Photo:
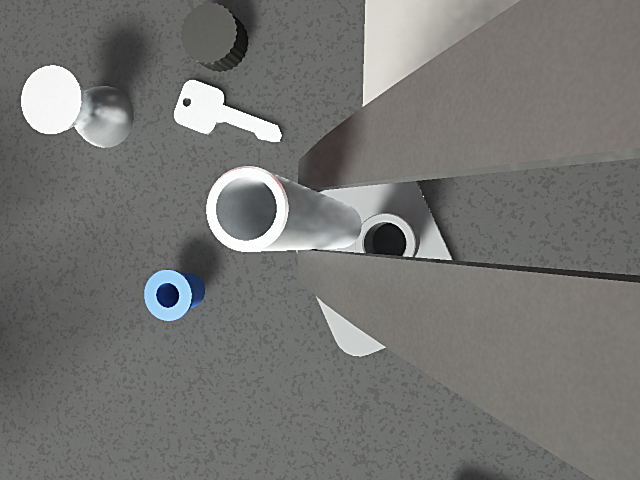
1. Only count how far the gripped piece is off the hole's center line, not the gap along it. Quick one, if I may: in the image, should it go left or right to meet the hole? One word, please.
right
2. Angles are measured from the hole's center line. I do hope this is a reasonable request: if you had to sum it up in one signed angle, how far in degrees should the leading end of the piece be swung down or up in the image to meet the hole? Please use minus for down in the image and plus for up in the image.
+2°
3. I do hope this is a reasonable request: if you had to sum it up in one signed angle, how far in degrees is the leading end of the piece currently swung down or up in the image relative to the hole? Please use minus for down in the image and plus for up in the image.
-2°
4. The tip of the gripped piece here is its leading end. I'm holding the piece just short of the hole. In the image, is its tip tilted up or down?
Down
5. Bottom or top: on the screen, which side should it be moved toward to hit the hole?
bottom
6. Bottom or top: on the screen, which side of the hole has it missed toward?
top
